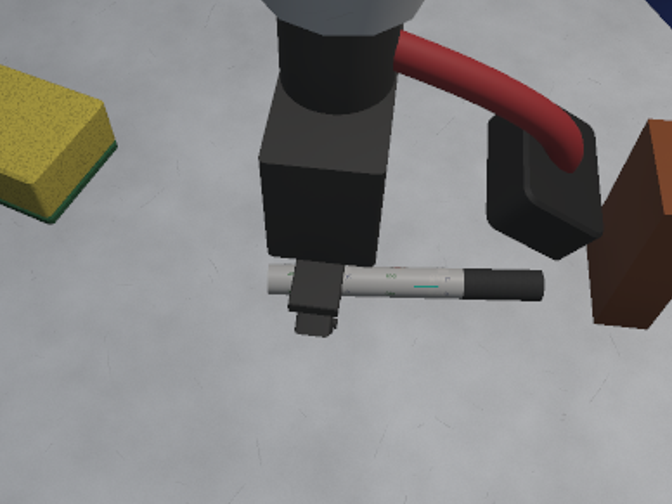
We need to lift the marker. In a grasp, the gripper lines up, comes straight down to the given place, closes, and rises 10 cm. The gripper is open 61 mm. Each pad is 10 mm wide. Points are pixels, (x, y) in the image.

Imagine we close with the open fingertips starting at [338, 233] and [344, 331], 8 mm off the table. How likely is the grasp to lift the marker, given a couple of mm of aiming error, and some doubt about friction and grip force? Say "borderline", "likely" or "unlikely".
likely
